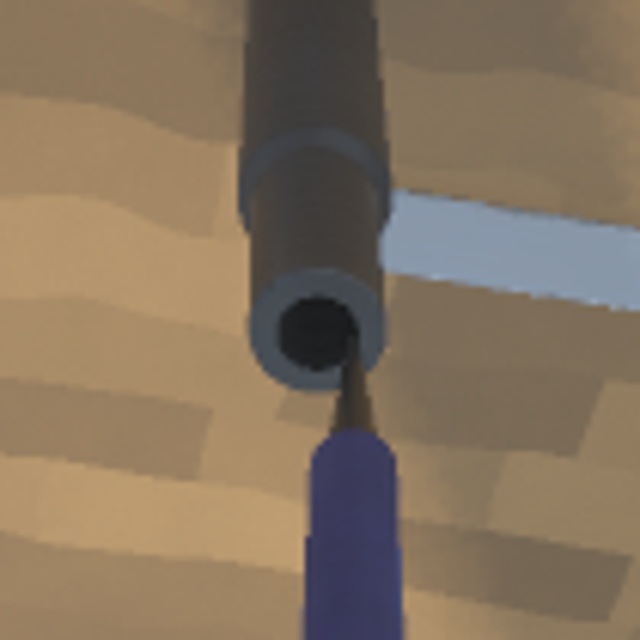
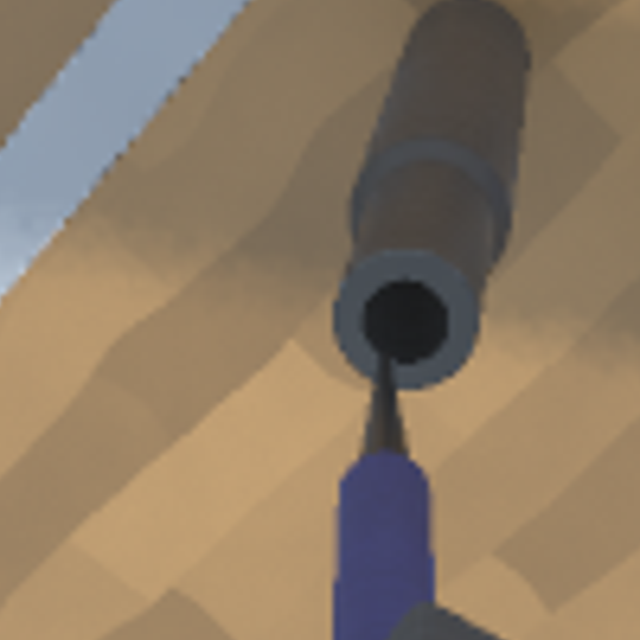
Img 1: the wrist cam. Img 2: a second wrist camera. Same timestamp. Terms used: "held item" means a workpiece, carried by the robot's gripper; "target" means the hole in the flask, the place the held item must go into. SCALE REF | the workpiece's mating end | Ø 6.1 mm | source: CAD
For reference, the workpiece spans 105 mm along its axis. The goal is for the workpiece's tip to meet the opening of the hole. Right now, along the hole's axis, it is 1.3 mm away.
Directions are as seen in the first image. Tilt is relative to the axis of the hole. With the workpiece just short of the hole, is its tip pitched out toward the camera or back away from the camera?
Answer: Back away from the camera

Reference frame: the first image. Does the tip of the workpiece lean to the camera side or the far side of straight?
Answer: It leans to the far side, by 6°.

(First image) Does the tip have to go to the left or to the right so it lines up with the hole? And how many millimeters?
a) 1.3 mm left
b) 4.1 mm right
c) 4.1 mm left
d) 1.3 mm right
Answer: c

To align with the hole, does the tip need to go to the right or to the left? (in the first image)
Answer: Left
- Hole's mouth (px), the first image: (317, 334)
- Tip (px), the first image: (353, 339)
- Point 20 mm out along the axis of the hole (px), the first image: (319, 427)
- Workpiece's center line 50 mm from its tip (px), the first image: (353, 565)
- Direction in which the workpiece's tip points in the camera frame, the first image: [0.00, -0.60, 0.80]
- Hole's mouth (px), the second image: (405, 322)
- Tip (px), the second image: (384, 356)
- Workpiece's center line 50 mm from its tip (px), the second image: (384, 594)
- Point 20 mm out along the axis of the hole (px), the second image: (388, 396)
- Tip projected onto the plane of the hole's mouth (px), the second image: (385, 352)
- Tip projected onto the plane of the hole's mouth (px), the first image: (353, 333)
